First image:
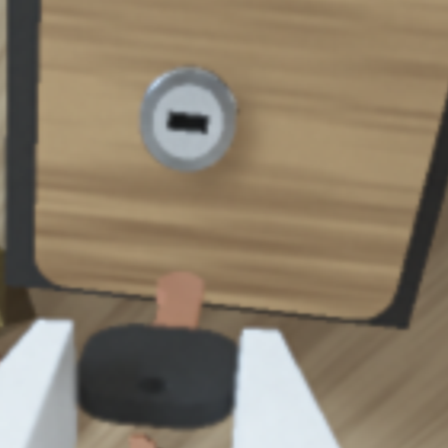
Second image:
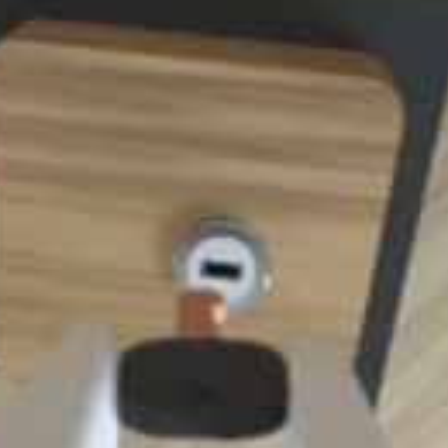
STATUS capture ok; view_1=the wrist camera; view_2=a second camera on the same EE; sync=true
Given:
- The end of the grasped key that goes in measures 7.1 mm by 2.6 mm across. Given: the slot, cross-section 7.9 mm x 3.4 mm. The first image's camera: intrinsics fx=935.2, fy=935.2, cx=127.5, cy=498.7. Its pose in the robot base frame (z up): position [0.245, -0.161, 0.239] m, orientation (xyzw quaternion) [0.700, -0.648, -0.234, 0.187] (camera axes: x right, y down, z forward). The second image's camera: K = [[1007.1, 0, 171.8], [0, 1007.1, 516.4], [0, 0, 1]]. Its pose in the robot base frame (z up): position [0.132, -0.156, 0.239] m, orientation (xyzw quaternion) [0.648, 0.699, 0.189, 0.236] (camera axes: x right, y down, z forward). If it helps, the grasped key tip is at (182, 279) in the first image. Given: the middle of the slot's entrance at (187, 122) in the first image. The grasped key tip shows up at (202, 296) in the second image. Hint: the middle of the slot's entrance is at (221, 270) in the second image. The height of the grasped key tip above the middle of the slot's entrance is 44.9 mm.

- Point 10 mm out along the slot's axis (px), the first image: (186, 135)
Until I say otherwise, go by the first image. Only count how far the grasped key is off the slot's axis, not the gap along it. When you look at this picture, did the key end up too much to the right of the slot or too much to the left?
right
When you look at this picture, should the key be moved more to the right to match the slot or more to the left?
left
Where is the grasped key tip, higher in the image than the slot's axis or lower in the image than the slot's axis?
Lower
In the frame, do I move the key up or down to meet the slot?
up
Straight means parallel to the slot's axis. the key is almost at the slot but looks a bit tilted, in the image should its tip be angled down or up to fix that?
its tip should be angled down.
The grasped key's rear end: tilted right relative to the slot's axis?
No
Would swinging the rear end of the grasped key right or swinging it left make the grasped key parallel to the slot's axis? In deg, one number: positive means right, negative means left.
4
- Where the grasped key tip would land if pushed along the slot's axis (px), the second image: (217, 200)
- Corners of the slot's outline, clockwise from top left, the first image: (168, 110), (209, 115), (207, 134), (166, 129)
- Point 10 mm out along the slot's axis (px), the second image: (218, 290)
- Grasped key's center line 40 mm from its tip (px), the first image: (149, 411)
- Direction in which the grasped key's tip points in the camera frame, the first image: [0.15, -0.59, 0.79]
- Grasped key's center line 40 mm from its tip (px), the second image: (202, 422)
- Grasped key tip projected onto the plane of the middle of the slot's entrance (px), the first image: (191, 194)
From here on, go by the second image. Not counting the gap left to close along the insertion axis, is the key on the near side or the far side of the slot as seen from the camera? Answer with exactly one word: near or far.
near
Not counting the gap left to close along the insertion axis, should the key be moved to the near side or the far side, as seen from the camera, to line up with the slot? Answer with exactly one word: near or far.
far
